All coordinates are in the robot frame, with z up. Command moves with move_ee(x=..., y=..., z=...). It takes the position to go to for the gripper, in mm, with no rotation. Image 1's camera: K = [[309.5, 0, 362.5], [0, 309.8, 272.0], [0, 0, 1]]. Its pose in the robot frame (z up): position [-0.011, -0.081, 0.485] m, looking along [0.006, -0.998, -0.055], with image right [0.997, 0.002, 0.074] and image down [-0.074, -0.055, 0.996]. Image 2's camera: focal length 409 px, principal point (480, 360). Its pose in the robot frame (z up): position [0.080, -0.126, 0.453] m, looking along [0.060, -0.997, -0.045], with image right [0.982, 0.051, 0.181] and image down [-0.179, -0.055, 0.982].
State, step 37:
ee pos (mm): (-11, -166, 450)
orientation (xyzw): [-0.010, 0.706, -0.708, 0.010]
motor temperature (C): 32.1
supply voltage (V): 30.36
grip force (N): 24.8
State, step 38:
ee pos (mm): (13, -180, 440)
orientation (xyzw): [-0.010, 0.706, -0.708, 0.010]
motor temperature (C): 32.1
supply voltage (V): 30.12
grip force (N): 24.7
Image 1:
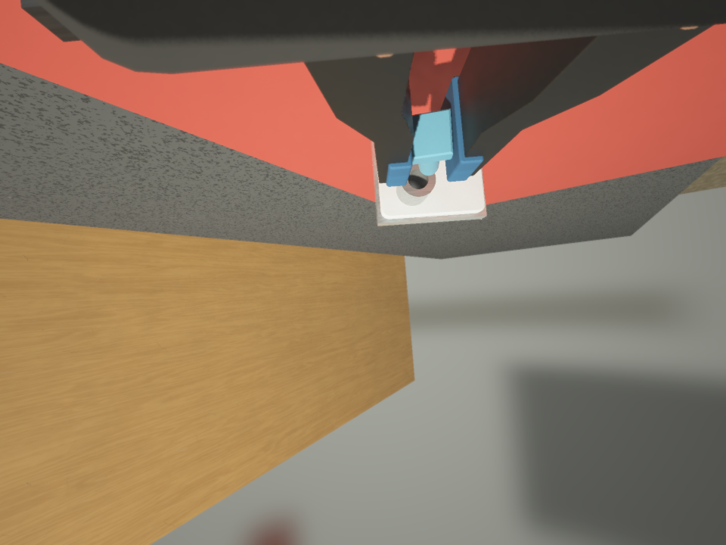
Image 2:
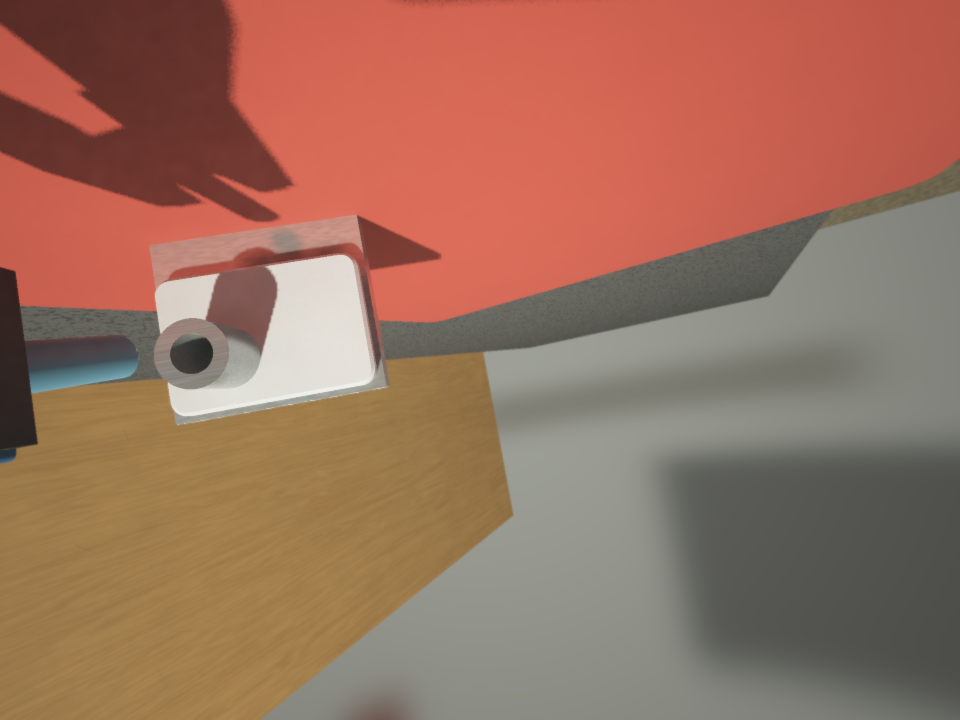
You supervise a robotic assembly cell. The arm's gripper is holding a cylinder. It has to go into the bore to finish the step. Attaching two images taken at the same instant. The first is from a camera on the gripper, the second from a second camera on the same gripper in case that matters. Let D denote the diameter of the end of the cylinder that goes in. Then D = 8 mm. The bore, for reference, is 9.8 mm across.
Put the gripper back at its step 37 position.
move_ee(x=-11, y=-166, z=450)
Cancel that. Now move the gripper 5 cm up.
move_ee(x=13, y=-180, z=490)
